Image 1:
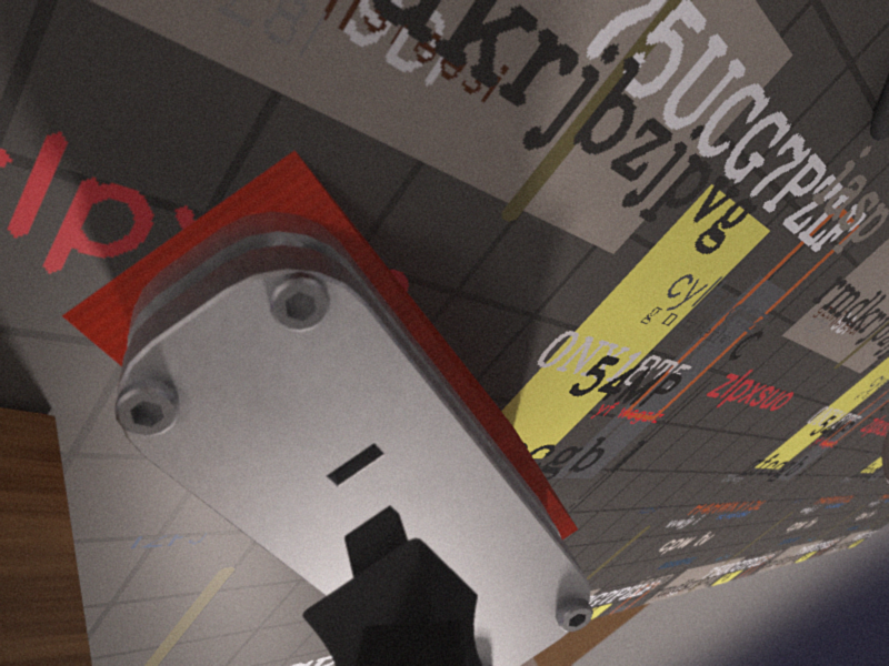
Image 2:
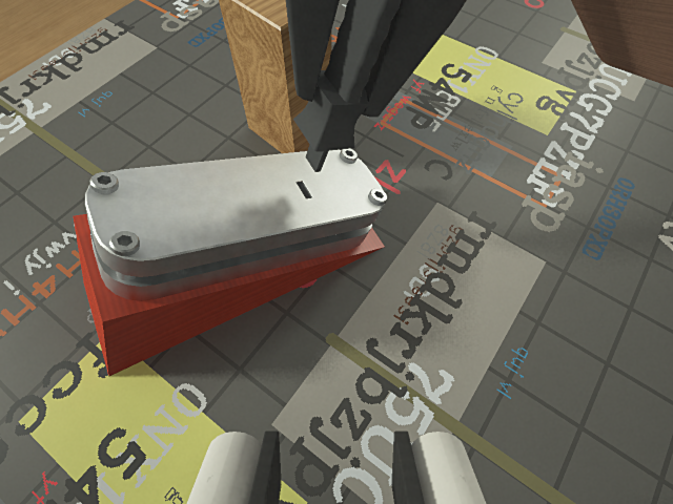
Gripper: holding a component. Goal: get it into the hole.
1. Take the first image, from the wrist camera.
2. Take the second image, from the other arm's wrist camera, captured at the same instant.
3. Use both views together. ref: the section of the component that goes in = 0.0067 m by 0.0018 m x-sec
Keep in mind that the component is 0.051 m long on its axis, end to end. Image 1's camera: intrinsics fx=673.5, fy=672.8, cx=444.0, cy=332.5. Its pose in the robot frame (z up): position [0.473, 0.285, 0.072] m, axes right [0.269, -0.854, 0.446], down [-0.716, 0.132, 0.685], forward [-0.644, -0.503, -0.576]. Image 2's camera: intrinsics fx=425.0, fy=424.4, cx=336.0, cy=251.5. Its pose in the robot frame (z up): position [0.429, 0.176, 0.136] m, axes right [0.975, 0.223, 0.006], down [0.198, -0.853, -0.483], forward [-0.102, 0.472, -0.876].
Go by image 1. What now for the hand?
It's lined up and straight, so push it straight in.

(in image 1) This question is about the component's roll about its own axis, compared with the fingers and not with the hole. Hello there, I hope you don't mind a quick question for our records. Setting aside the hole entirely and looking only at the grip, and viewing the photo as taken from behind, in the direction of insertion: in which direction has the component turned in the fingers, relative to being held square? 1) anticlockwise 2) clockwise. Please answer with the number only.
1

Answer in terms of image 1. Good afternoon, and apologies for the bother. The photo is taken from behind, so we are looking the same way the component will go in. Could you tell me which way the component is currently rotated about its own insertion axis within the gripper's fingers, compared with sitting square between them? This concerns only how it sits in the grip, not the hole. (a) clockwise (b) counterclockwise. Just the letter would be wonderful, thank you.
b
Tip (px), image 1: (371, 523)
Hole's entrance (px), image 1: (356, 465)
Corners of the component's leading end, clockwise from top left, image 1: (343, 536), (390, 503), (398, 512), (352, 543)
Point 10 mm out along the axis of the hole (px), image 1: (371, 520)
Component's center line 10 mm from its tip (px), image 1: (390, 592)
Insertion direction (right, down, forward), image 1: [-0.29, -0.48, 0.83]
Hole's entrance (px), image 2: (304, 189)
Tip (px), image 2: (312, 164)
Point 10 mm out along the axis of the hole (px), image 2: (313, 165)
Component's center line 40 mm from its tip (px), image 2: (361, 32)
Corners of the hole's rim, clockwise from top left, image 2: (295, 181), (302, 180), (313, 197), (306, 198)
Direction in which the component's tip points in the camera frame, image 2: [-0.32, 0.60, 0.74]
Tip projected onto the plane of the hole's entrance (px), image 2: (303, 189)
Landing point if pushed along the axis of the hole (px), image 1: (355, 466)
